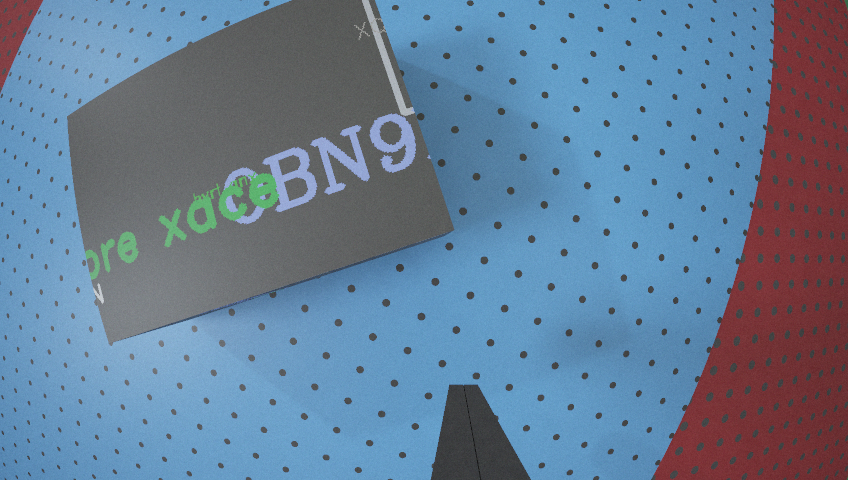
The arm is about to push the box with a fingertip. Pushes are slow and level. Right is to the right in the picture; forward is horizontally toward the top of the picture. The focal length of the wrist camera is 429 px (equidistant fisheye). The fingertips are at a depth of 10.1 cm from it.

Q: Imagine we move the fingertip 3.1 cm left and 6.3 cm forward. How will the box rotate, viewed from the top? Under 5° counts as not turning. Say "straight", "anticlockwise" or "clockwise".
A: anticlockwise
